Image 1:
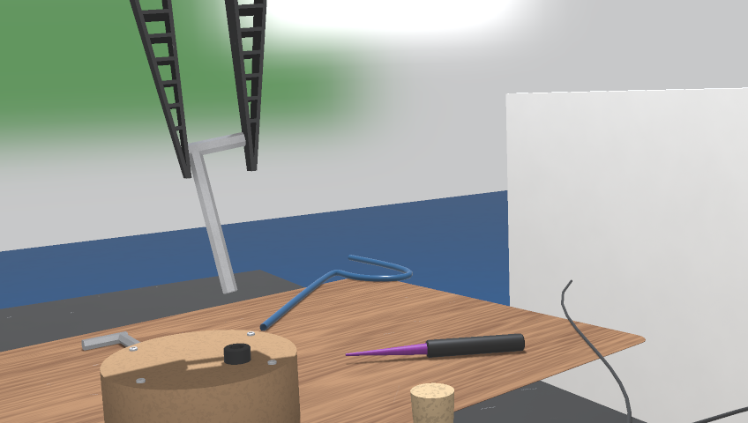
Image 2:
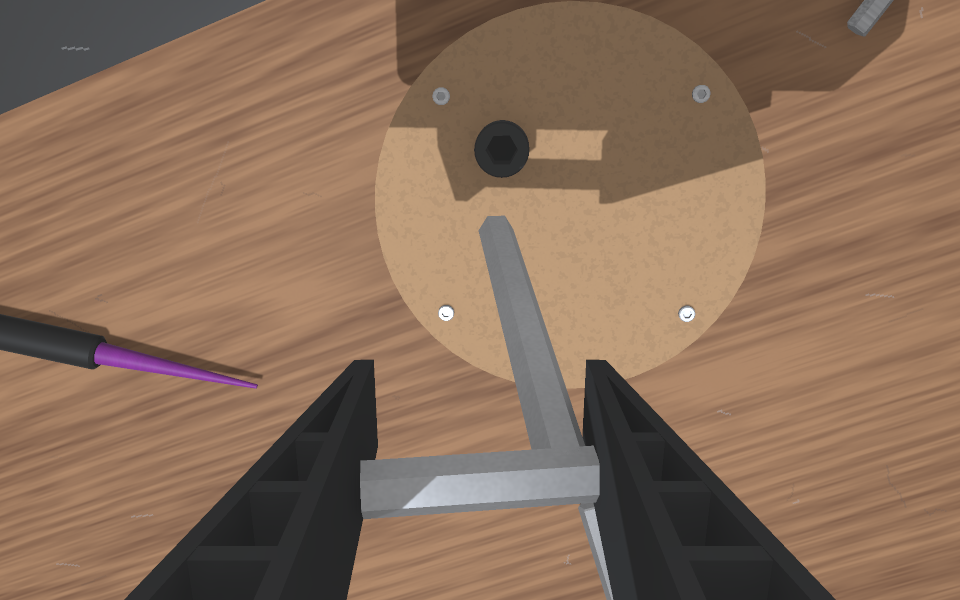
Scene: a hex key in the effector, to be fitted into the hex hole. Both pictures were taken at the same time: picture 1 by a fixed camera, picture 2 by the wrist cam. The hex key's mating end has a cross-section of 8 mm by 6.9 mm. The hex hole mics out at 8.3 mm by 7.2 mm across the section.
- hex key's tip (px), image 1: (230, 292)
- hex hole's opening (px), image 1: (236, 346)
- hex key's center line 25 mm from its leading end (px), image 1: (219, 248)
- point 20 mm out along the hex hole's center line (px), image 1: (234, 310)
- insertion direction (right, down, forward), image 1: [0.04, 0.99, 0.14]
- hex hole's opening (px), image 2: (501, 150)
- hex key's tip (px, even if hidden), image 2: (495, 228)
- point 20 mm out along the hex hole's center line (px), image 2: (500, 157)
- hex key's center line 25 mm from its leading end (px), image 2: (510, 282)
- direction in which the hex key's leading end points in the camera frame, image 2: [-0.11, -0.50, 0.86]
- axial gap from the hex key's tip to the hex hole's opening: 0.0262 m
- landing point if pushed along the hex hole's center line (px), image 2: (498, 210)
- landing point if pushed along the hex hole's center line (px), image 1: (233, 339)

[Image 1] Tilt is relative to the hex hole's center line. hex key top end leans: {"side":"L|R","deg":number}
{"side":"L","deg":11}

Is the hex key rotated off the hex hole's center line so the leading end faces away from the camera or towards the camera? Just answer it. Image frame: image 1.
towards

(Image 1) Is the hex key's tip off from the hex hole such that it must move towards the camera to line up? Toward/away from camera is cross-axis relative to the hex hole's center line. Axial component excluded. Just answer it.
yes

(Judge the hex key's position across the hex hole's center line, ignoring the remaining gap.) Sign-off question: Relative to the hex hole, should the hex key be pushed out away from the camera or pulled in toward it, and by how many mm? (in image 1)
In toward the camera, 15.4 mm

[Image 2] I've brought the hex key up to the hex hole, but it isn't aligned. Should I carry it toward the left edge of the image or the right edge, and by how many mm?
The right edge, 0.8 mm

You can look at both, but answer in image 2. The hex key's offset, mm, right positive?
-0.8 mm
